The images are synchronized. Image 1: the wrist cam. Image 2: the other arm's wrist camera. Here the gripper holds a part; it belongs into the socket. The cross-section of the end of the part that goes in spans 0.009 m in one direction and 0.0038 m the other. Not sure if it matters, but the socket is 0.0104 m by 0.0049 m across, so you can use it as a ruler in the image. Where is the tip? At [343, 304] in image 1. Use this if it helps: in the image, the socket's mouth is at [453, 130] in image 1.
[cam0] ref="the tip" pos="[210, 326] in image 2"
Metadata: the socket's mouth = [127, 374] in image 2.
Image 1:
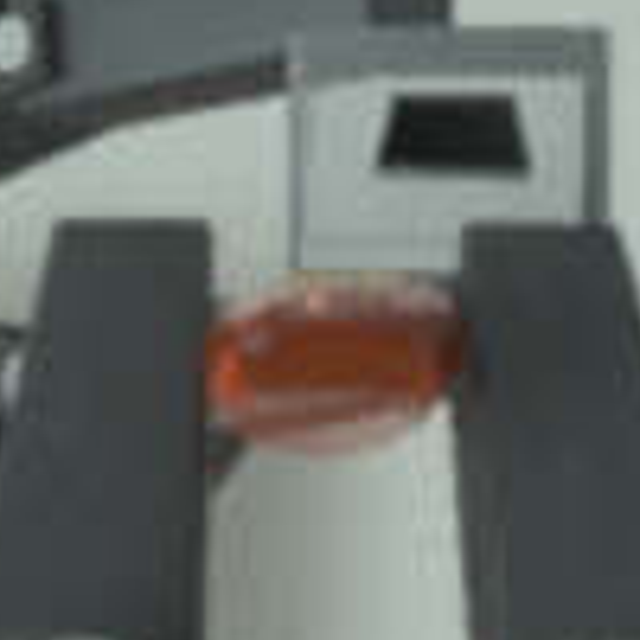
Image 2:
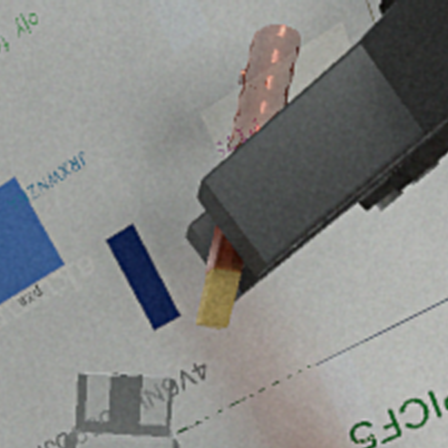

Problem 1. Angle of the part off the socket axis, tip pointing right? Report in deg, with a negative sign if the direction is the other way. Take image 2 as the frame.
-8.4

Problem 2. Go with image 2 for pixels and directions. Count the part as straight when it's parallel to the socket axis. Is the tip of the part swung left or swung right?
It's swung left.

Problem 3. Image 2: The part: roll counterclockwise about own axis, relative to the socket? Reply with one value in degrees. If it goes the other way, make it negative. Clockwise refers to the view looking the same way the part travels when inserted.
2.7

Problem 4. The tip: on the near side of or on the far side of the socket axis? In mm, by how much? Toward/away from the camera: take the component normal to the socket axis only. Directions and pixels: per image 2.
near side, 7 mm
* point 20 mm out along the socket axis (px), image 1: [465, 85]
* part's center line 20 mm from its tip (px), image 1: [335, 342]
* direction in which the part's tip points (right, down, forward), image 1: [0.06, -0.10, 0.99]
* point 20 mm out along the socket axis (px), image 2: [135, 240]
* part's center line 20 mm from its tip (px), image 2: [244, 180]
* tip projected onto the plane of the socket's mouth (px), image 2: [205, 379]
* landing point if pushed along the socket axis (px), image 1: [346, 309]

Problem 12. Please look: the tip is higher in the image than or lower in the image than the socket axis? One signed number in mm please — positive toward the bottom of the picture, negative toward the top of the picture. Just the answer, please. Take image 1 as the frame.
12

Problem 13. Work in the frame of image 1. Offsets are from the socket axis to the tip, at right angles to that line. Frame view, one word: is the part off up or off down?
down

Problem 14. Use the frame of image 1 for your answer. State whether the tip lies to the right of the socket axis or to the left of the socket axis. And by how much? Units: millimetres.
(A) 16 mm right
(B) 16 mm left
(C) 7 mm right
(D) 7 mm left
D

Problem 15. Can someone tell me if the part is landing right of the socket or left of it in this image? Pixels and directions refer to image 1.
It's landing left of it.
